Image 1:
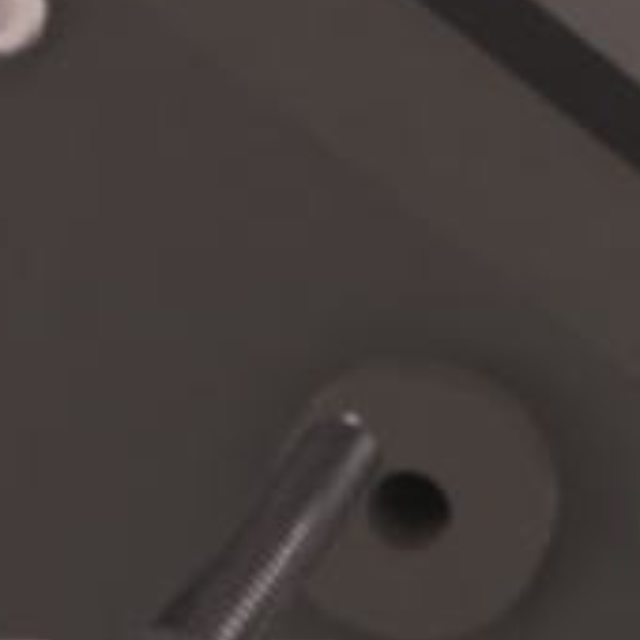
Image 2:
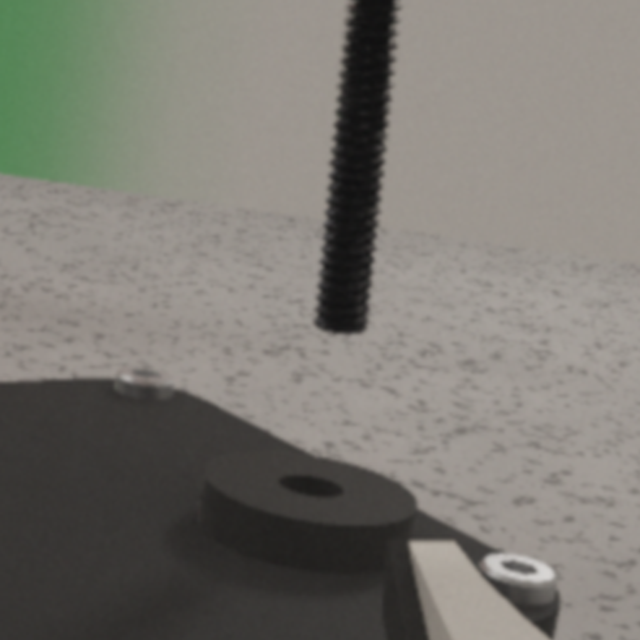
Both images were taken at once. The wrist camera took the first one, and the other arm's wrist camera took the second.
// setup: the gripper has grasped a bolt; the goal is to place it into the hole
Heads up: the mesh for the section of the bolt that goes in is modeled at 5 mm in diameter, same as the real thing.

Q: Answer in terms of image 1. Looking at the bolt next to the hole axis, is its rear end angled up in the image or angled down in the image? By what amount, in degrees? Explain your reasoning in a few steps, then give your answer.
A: Tip at (343, 450)
20 mm back along its center line: (240, 593)
If it were straight, that would be at (258, 571)
The difference has a component of 22.1 px down in the image
At about 18.3 px/mm, that's 22.1 / 18.3 = 1.2 mm
Its rear end leans asin(1.2 / 20) = 3° that way, so its tip points up in the image
Answer: Down, 3°

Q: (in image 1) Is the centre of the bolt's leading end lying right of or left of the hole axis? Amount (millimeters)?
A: Left, 1.0 mm

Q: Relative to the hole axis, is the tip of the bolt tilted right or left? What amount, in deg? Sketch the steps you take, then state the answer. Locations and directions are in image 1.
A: Tip at (343, 450)
20 mm back along its center line: (240, 593)
If it were straight, that would be at (258, 571)
The difference has a component of 20.5 px left
At about 19.49 px/mm, that's 20.5 / 19.49 = 1.1 mm
Its rear end leans asin(1.1 / 20) = 3° that way, so its tip points right
Answer: Right, 3°

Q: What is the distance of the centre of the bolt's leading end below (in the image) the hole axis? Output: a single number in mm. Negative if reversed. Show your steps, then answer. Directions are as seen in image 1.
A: Tip at (343, 450), hole at (408, 511)
Gap along the axis ≈ 12.1 mm
Pushed straight in, it lands at (384, 392)
Its miss has a component of 119.1 px up in the image
Scale that way ≈ 14.74 px/mm
Offset = 119.1 / 14.74 = 8.1 mm
Answer: -8.1
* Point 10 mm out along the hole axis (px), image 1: (376, 565)
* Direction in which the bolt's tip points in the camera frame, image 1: [0.06, -0.36, 0.93]
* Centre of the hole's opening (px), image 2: (311, 485)
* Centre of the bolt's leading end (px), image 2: (340, 327)
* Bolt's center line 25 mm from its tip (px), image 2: (370, 37)
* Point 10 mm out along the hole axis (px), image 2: (330, 372)
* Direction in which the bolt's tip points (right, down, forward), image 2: [-0.07, 0.95, 0.30]
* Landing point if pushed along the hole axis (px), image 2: (318, 458)
